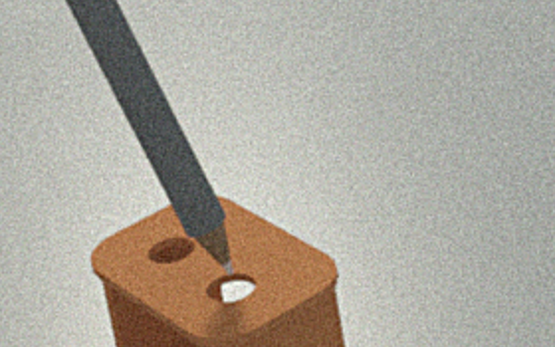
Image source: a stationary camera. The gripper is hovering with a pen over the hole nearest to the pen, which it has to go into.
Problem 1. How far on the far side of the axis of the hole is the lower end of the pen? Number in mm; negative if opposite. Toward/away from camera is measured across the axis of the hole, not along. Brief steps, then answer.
Bottom at (231, 273), hole at (230, 287)
Gap along the axis ≈ 1.2 mm
Pushed straight in, it lands at (232, 278)
Its miss has a component of 7.9 px farther from the camera
Scale that way ≈ 3.06 px/mm
Offset = 7.9 / 3.06 = 2.6 mm
Final answer: 2.6
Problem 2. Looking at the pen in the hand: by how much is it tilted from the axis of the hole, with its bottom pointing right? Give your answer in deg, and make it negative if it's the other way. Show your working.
Bottom at (231, 273)
50 mm back along its center line: (107, 32)
If it were straight, that would be at (183, 18)
The difference has a component of 77.3 px left
At about 5.98 px/mm, that's 77.3 / 5.98 = 12.9 mm
Its top leans asin(12.9 / 50) = 15° that way, so its bottom points right
Final answer: 15
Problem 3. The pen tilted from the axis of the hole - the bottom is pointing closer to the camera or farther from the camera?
Closer
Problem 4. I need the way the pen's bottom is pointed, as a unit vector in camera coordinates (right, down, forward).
[0.39, 0.88, 0.25]
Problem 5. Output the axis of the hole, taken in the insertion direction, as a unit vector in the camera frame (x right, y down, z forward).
[0.13, 0.94, 0.31]
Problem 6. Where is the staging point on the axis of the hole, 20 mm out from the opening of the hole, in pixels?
(211, 187)
